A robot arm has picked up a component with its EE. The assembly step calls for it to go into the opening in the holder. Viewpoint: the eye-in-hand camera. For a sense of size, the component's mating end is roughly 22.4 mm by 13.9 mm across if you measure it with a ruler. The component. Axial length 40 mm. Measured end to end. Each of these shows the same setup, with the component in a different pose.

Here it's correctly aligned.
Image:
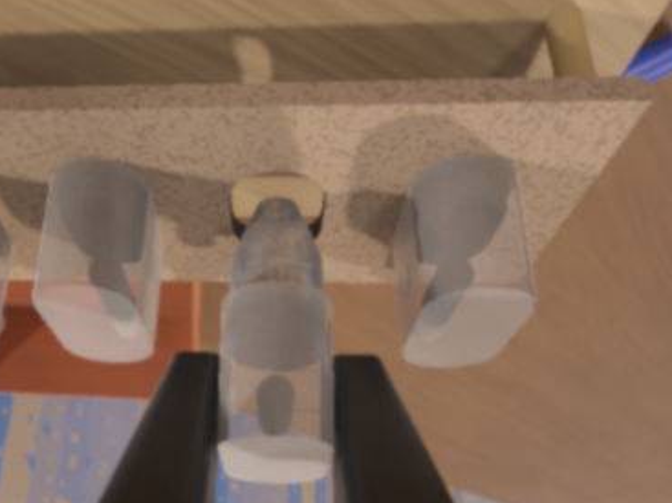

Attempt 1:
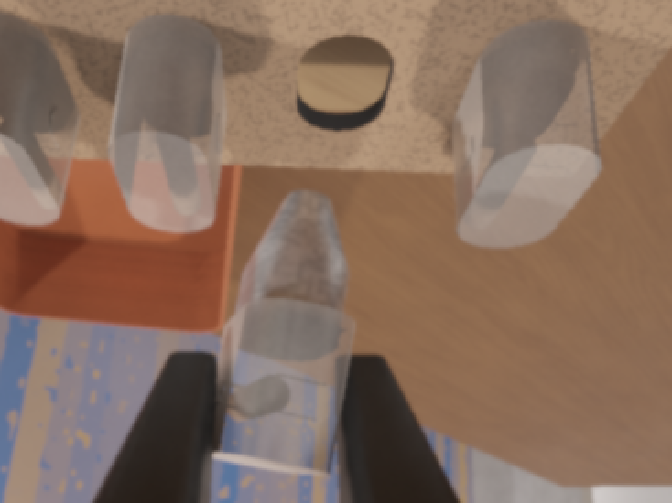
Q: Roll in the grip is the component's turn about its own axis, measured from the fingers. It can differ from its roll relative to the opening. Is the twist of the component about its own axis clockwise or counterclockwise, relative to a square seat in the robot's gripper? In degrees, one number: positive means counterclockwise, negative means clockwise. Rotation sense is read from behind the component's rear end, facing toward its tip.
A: -15
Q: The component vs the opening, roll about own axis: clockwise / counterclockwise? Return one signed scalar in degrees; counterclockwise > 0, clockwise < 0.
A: -15
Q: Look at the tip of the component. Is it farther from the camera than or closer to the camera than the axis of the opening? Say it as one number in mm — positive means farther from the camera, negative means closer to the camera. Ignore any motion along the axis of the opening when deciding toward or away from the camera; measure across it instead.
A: 0.3
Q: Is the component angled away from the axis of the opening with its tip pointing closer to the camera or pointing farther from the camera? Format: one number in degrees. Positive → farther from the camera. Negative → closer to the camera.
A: -6
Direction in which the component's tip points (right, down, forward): [0.19, -0.96, 0.23]
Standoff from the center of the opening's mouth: 22.2 mm

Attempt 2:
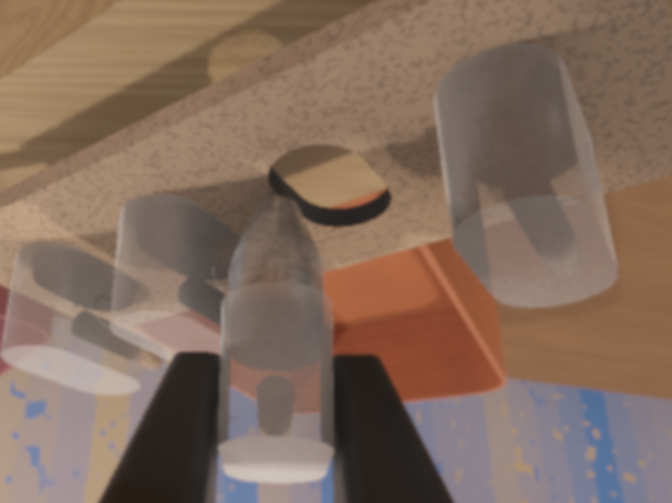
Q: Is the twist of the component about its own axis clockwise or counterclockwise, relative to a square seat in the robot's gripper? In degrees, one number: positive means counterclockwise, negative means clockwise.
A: 0
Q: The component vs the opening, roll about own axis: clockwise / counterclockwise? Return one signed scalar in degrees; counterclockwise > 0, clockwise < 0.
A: -33
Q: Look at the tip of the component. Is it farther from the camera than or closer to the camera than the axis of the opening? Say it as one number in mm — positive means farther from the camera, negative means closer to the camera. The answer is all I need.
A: 4.4
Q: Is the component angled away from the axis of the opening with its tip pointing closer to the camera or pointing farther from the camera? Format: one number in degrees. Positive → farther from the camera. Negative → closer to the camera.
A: 0
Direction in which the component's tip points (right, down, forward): [0.04, -0.92, 0.40]
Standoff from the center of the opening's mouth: 1.6 mm

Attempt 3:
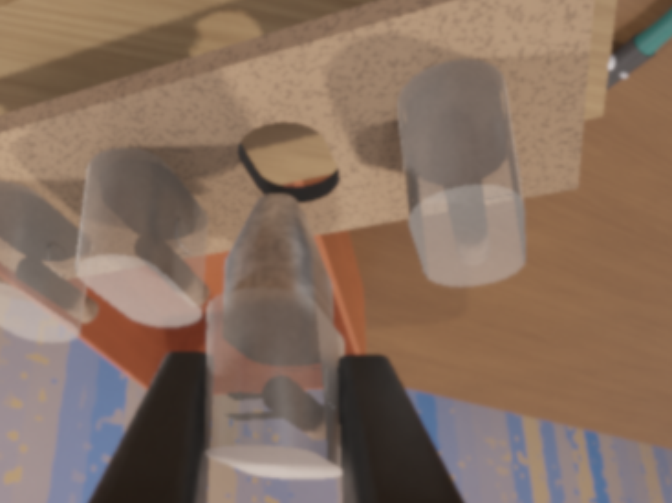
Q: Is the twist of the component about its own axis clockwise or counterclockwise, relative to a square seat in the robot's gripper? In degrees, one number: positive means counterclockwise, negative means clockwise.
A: 19
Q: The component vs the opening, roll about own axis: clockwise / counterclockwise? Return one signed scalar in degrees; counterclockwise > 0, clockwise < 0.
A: 0
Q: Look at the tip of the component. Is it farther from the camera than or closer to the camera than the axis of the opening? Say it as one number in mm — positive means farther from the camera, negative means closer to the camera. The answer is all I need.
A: -4.7
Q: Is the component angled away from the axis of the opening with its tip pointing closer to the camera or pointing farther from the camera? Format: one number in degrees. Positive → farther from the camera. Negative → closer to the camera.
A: -3
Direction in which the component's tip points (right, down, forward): [0.04, -0.94, 0.35]
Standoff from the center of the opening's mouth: 12.1 mm

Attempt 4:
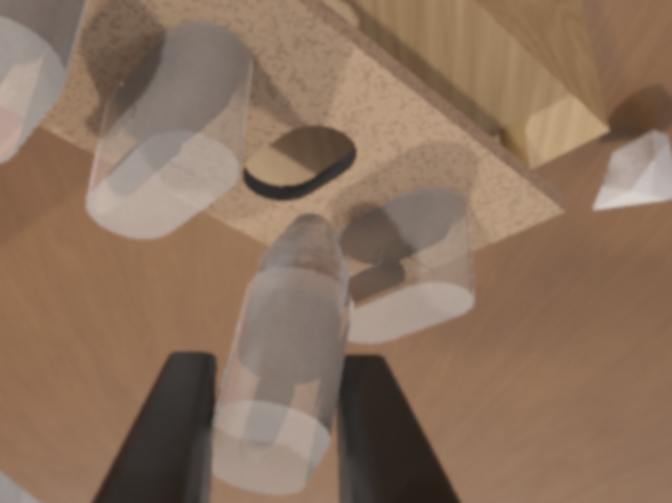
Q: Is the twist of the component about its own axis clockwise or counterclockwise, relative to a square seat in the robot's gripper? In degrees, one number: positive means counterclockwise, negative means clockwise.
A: -9
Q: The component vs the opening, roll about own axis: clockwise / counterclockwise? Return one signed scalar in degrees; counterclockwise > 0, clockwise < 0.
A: 33
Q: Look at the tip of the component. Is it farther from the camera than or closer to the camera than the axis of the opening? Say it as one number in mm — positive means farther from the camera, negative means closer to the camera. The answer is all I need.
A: -3.1
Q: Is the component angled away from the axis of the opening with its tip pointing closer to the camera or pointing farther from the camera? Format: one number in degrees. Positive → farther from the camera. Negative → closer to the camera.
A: 8
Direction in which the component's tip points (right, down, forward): [0.24, -0.80, 0.55]
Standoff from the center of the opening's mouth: 17.4 mm
